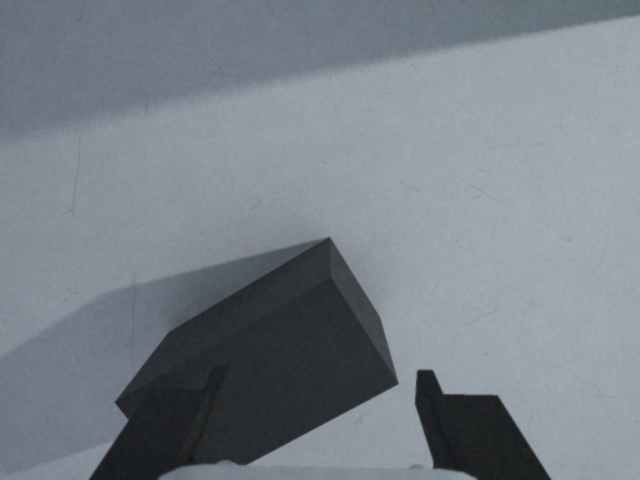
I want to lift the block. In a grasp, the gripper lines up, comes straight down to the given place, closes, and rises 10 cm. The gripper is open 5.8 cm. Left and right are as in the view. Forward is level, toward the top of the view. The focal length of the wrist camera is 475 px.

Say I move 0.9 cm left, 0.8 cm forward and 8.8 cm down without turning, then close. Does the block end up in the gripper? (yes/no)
no
